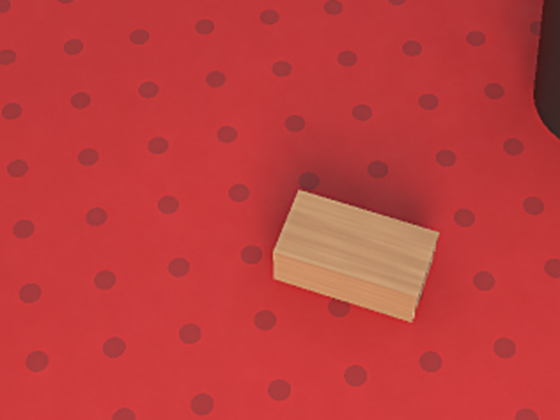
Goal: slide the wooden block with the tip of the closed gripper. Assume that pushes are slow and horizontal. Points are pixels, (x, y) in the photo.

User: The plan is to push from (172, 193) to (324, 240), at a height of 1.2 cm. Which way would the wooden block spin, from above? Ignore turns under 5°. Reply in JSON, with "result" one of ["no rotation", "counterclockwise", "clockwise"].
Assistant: {"result": "no rotation"}
